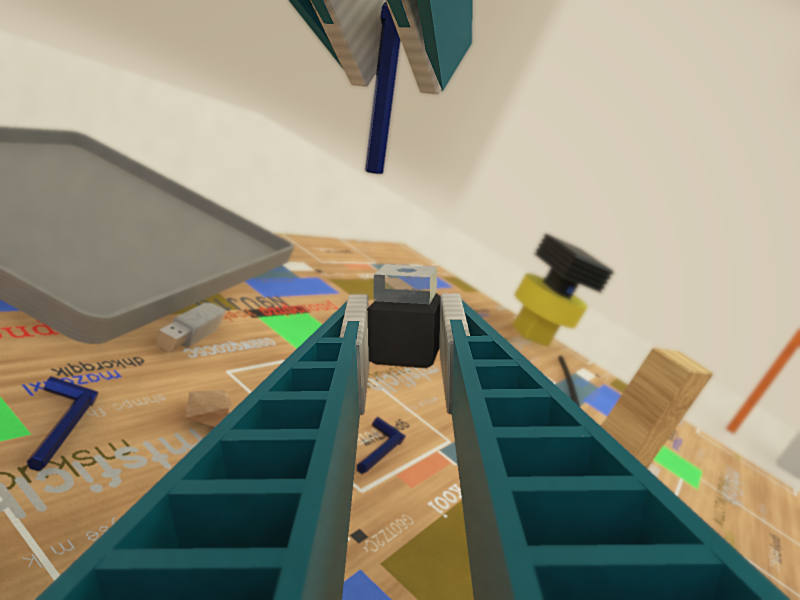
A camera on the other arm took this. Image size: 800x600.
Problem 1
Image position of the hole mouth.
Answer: [406, 270]

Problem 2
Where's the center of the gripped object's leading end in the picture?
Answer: [373, 173]

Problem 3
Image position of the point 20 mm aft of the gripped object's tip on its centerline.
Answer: [384, 87]

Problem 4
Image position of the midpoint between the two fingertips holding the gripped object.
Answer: [411, 63]

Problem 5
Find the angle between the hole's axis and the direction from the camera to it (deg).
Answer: 78.1 degrees

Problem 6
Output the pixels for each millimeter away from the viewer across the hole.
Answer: 0.8

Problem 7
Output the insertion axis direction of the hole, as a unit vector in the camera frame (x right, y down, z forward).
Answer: [-0.01, 0.97, 0.25]

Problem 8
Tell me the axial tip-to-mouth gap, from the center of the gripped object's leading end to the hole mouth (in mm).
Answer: 24.4 mm

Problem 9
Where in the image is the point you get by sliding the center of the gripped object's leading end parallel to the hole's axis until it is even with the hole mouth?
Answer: [373, 270]

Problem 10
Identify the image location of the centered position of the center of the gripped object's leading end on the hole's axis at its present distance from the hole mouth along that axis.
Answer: [407, 173]

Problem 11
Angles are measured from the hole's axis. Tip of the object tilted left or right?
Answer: Left

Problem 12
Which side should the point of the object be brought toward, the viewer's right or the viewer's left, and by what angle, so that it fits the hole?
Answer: The viewer's right, 7.3°

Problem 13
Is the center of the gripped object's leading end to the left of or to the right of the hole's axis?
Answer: Left

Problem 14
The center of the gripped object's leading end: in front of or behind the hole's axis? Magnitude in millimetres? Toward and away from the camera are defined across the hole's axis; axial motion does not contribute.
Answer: In front, 0.7 mm
